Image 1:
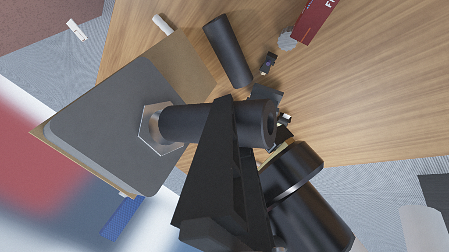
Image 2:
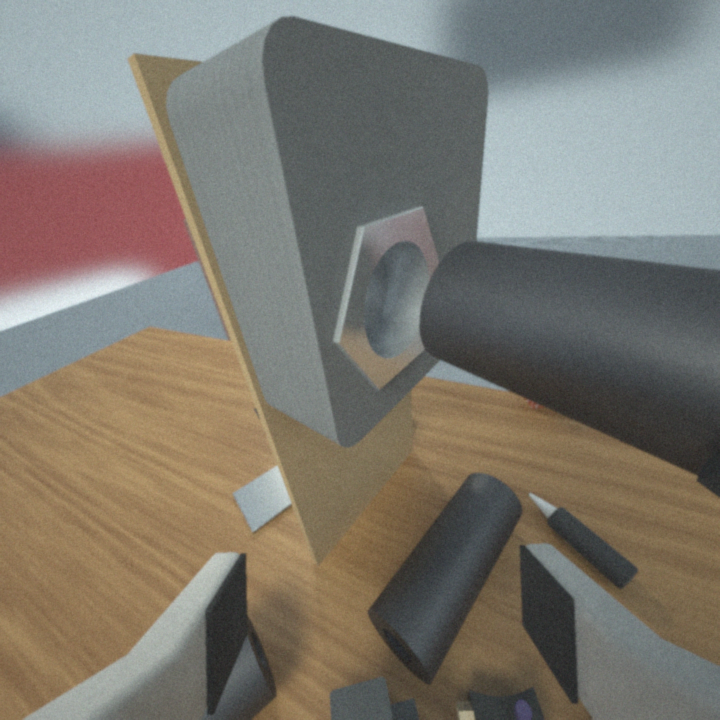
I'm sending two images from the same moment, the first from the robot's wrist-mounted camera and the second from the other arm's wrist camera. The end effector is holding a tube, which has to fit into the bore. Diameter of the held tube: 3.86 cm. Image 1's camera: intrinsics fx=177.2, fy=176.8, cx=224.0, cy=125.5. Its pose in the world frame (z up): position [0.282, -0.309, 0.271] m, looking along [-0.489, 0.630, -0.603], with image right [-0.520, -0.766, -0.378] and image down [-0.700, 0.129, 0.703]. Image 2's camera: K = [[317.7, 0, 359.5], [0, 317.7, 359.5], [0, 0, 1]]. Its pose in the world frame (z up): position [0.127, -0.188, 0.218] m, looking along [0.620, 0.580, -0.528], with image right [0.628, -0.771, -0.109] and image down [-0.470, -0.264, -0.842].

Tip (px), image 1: [173, 123]
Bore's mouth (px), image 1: [165, 127]
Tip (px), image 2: [459, 303]

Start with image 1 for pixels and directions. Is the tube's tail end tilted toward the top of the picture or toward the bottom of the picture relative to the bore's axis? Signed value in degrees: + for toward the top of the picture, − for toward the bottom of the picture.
-9

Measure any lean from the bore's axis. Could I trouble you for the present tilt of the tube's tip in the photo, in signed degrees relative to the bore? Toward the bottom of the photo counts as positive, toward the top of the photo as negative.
-9°
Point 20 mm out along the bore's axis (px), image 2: [452, 312]
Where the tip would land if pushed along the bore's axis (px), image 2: [406, 294]
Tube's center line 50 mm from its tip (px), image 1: [211, 123]
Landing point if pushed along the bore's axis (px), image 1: [162, 126]
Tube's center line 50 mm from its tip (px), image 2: [653, 358]
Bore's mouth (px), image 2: [400, 302]

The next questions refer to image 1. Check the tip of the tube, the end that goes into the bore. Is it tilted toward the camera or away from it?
Toward the camera

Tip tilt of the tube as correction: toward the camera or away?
As correction, the tip should be tilted 7° away from the camera.
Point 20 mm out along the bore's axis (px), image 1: [176, 125]

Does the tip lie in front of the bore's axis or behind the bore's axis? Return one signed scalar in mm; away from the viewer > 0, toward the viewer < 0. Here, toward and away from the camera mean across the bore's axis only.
-3

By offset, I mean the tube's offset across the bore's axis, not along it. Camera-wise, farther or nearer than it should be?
Nearer

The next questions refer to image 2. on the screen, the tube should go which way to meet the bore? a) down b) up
a

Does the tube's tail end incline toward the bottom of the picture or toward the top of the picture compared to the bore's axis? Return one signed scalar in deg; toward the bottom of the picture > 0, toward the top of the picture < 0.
+5

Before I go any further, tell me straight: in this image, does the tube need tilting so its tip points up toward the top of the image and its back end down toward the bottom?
No
